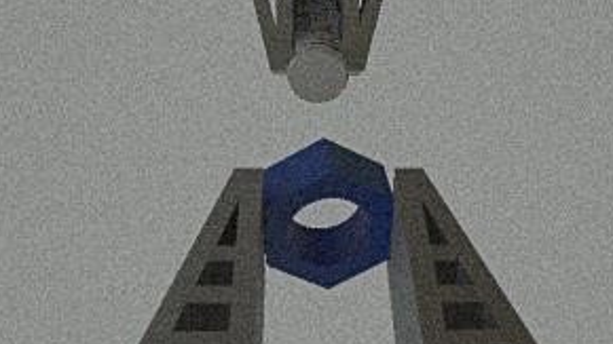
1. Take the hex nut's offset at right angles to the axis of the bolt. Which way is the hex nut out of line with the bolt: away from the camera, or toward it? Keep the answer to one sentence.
It is out of line away from the camera.
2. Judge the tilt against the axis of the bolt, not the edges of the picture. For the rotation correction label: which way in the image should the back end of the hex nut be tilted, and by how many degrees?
Left, 5°
